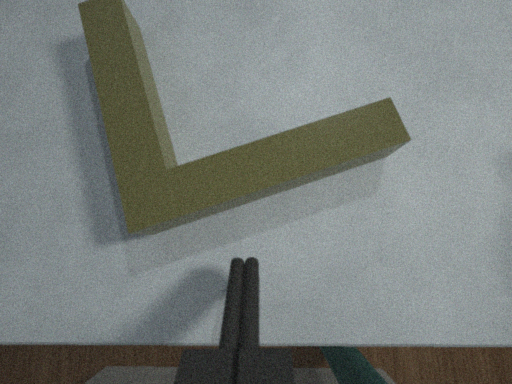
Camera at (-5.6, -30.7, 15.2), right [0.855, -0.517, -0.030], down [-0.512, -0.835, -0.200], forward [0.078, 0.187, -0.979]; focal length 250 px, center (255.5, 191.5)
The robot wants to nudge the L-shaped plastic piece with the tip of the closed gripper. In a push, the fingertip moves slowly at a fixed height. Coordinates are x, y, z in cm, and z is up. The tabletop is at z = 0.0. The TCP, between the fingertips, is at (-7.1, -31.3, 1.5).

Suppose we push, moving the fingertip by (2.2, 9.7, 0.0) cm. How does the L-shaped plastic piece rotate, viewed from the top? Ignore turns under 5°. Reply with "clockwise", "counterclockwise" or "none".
none

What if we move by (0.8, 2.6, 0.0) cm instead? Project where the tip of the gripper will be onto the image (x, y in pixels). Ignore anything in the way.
(234, 218)

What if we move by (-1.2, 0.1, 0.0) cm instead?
(224, 278)

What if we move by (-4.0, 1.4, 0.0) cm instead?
(166, 286)

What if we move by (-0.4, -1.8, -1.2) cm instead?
(257, 298)
